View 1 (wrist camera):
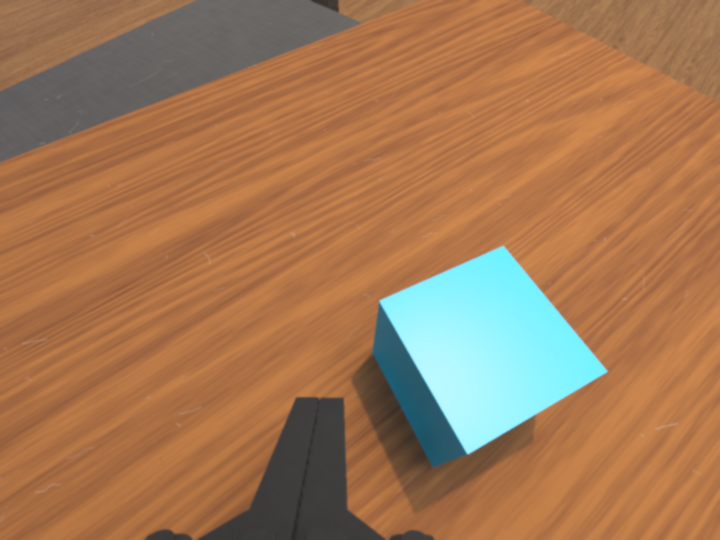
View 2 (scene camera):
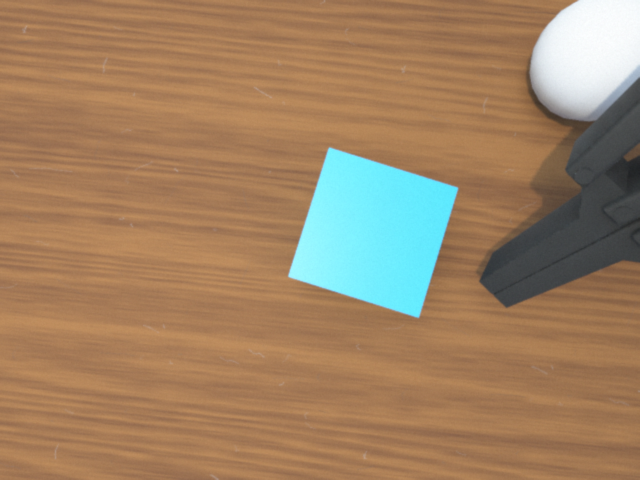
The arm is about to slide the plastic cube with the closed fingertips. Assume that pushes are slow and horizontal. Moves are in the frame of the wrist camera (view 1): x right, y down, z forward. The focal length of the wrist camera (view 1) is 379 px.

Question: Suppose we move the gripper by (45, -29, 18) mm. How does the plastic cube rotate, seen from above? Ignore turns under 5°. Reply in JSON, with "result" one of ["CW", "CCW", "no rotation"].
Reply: {"result": "CW"}

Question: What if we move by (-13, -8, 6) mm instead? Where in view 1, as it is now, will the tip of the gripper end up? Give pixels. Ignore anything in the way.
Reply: (279, 394)
